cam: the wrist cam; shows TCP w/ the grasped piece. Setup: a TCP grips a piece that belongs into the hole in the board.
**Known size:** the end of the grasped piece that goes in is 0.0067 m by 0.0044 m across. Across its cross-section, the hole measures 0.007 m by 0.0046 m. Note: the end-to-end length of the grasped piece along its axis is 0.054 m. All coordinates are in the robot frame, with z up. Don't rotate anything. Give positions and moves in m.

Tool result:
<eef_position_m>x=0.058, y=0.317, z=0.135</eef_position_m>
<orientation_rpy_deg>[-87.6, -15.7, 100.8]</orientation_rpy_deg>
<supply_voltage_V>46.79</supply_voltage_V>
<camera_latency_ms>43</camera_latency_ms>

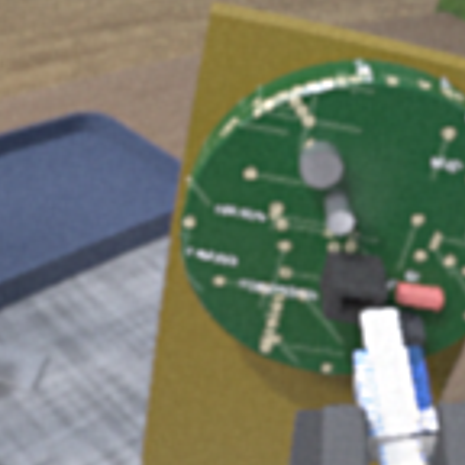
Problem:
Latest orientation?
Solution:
[-87.6, -15.7, 100.8]

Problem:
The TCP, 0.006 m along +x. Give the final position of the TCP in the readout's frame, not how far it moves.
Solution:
x=0.064, y=0.317, z=0.135
